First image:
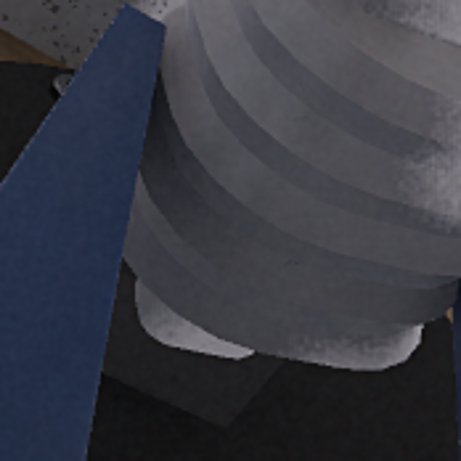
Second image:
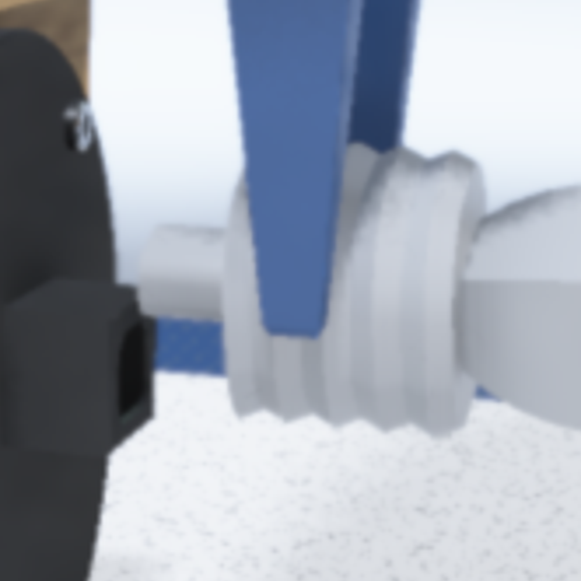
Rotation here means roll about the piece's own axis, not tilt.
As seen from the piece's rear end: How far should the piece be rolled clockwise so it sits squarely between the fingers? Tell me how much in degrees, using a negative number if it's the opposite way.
18

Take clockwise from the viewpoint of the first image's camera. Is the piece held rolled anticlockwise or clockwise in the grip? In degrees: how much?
Anticlockwise, 18 degrees

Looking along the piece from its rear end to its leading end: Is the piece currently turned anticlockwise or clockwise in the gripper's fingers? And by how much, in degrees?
Anticlockwise, 18 degrees

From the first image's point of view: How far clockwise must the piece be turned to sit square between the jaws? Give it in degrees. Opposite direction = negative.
18
